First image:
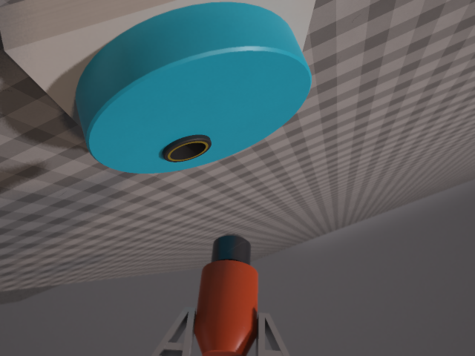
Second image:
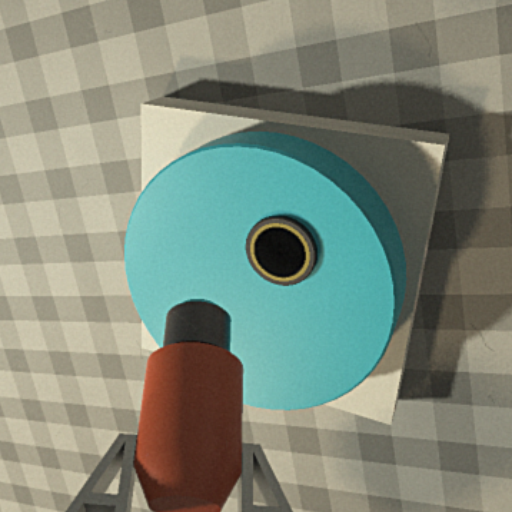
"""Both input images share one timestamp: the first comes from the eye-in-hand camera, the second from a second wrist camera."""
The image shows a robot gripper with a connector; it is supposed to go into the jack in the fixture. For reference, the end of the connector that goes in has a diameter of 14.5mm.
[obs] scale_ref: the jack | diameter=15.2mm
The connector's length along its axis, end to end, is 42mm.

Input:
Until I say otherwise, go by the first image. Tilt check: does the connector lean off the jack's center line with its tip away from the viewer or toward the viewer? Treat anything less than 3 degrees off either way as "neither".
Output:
away

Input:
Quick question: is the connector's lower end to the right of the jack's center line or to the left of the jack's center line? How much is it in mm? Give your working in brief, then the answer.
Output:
Tip at [232, 241], jack at [188, 151]
Gap along the axis ≈ 40.4 mm
Pushed straight in, it lands at [200, 148]
Its miss has a component of 12.9 px to the right
Scale that way ≈ 2.44 px/mm
Offset = 12.9 / 2.44 = 5.3 mm
=> 5.3 mm right

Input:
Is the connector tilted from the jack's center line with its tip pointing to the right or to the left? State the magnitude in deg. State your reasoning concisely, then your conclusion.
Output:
Tip at [232, 241]
30 mm back along its center line: [226, 318]
If it were straight, that would be at [259, 319]
The difference has a component of 29.8 px to the left
At about 2.9 px/mm, that's 29.8 / 2.9 = 10.3 mm
Its rear end leans asin(10.3 / 30) = 20° that way, so its tip points to the right
=> 20 degrees right

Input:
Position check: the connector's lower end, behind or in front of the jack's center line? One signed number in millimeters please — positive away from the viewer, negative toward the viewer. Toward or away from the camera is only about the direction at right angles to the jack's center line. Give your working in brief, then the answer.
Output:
The first image: tip at [232, 241], jack at [188, 151]
The second image: tip at [199, 311], jack at [279, 252]
Let g be the gap along the axis, d the offset away from the first image's camera, and s the offset to the right in the first image
s ≈ 5.3 mm
In the first image it looks 37.7 mm out along the axis: 0.93 g + 0.37 d - 0.01 s = 37.7
In the second image it looks 21.7 mm out along the axis: 0.49 g - 0.74 d + 0.46 s = 21.7
Solving: g = 40.3 mm, d = 0.7 mm
=> +0.7

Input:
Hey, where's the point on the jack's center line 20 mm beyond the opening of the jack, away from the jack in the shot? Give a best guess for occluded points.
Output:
[202, 196]

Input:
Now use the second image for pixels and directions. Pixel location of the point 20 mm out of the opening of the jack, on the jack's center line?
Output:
[253, 282]

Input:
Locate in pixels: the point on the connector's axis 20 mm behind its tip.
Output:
[193, 394]

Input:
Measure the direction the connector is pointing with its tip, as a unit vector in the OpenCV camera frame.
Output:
[0.06, -0.75, 0.66]

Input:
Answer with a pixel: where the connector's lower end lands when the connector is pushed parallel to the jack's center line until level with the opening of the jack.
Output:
[261, 246]
